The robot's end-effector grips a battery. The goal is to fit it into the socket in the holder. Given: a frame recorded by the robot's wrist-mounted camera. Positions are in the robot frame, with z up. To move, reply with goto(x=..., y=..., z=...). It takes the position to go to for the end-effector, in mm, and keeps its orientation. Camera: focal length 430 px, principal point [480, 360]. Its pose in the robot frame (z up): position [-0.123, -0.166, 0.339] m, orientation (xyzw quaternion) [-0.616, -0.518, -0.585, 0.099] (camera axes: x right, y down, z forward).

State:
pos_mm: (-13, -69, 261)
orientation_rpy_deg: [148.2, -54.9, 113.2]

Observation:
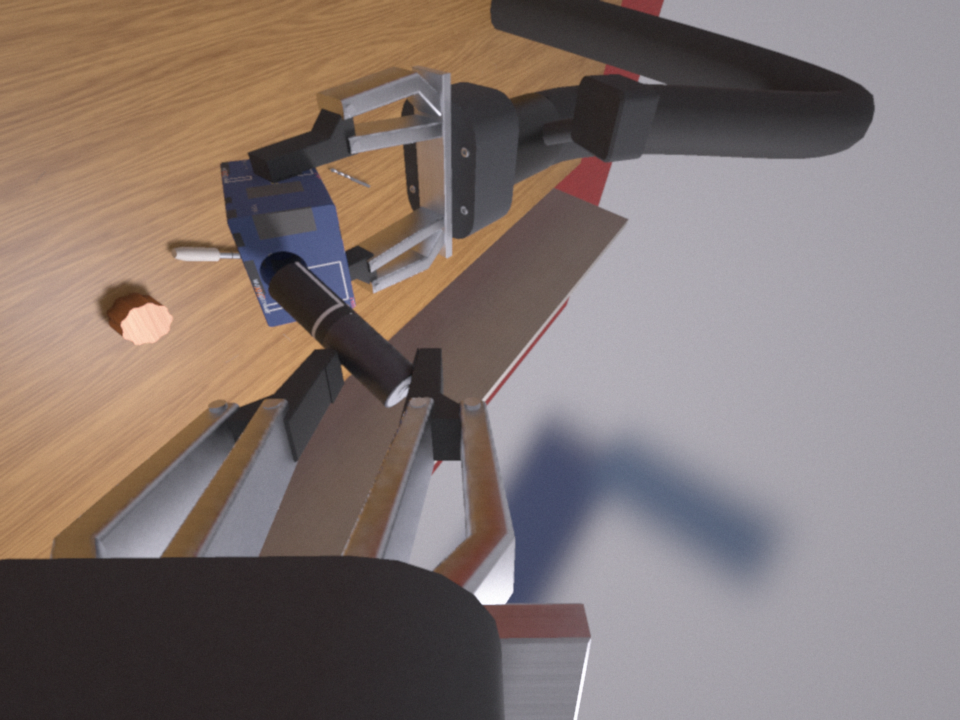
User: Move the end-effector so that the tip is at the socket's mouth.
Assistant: goto(x=-11, y=-63, z=251)
